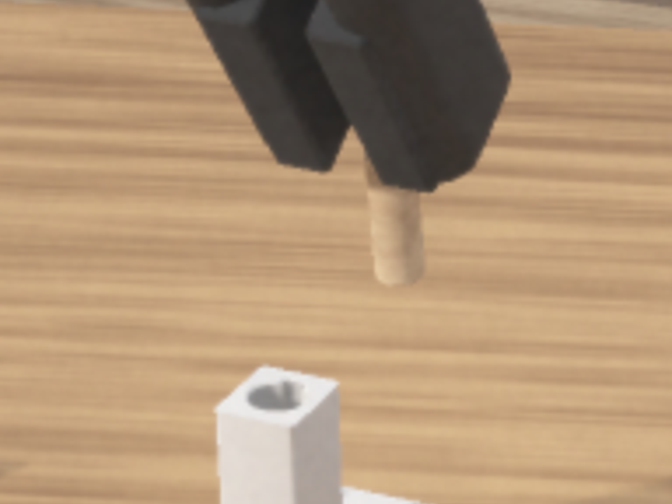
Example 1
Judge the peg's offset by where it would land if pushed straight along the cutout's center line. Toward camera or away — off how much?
36 mm away from the camera.
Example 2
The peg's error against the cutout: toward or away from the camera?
Away
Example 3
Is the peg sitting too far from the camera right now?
Yes
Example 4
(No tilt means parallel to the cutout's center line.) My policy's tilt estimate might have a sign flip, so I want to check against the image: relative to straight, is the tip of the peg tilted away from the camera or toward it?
The tip is tilted away from the camera.
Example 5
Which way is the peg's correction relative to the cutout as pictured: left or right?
Left
